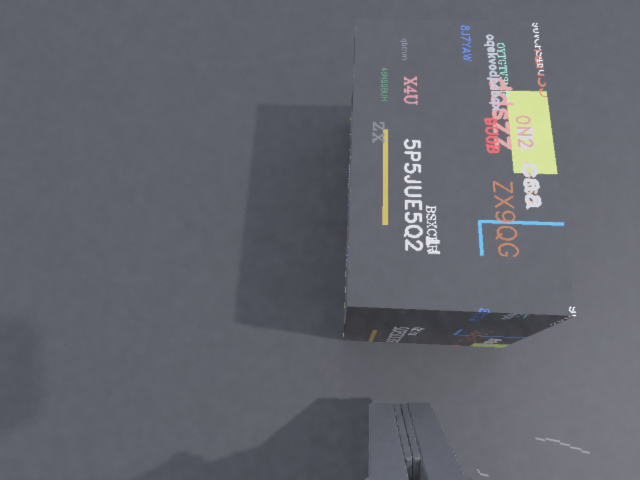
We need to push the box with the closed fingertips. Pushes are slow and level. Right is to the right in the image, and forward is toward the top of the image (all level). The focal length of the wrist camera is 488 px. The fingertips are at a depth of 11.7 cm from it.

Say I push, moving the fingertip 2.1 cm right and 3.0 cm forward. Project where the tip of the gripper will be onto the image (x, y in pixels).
(472, 297)

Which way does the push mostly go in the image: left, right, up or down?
up

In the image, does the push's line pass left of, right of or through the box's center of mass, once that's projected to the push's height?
Right of it

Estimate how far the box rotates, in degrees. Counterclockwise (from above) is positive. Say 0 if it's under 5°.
11
